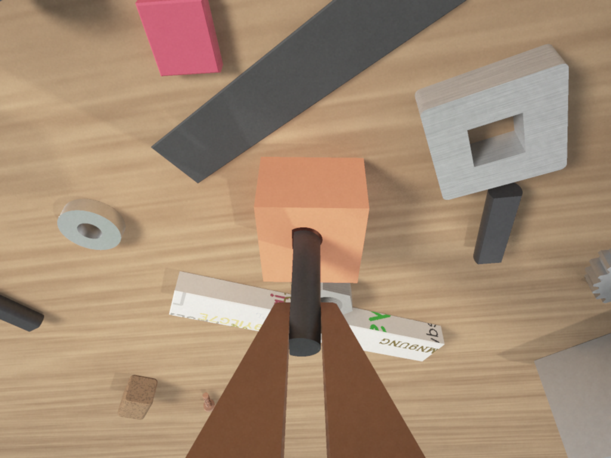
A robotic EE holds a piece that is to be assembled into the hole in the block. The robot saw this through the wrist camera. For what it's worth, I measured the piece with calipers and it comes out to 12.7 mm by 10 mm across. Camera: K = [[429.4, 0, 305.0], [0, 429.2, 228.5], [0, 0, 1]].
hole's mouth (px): (303, 239)
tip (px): (303, 241)
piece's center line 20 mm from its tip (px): (302, 285)
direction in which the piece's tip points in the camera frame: [0.02, -0.75, 0.66]
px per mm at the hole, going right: 2.6
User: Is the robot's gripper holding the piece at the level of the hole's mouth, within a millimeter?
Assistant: yes
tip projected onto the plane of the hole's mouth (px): (303, 241)
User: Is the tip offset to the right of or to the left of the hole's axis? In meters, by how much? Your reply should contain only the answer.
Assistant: 0.0000 m
